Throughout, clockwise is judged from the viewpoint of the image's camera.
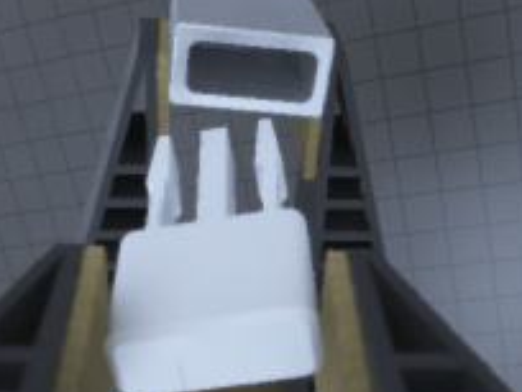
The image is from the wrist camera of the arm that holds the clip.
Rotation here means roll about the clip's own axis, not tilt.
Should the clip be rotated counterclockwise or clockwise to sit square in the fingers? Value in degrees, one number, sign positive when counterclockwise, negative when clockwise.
-11
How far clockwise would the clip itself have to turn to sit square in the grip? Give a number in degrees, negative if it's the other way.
11
